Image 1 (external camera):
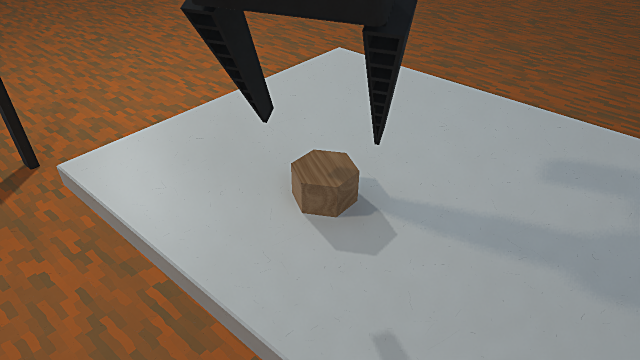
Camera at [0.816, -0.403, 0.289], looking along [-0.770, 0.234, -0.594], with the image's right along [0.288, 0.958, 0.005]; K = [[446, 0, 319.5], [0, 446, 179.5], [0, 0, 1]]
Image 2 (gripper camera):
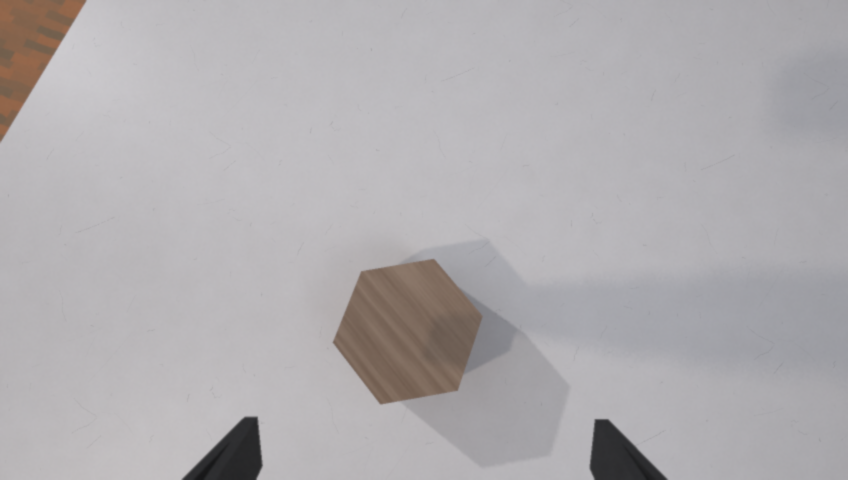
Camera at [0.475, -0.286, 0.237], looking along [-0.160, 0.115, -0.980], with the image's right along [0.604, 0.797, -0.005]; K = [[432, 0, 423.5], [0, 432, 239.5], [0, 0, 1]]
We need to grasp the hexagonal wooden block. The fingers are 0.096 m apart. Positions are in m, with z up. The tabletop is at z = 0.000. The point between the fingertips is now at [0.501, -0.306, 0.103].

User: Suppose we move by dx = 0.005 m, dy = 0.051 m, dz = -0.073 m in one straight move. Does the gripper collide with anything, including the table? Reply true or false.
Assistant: true

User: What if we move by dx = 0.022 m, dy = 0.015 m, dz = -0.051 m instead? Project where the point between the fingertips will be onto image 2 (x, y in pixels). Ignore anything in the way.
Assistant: [490, 433]

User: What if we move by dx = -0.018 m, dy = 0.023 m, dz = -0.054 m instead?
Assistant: [443, 337]

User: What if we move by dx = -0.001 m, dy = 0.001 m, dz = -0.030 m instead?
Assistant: [427, 415]

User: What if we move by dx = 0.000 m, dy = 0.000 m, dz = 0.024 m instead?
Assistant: [425, 470]

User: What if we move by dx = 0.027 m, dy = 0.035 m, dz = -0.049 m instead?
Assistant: [535, 412]

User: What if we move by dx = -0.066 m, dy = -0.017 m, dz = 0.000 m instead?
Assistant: [251, 296]

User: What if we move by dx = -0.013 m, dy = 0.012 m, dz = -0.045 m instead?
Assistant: [428, 365]
